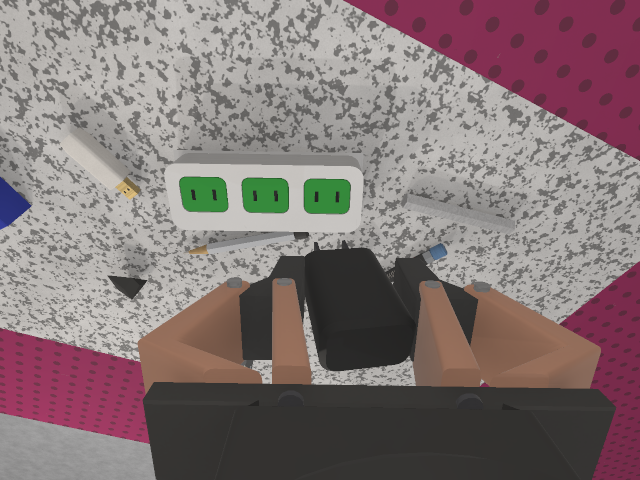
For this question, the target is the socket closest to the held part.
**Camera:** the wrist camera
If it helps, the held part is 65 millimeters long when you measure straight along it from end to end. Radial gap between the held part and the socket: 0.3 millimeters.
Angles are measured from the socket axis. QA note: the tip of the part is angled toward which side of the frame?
Left
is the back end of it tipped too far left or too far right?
right
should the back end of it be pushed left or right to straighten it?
left
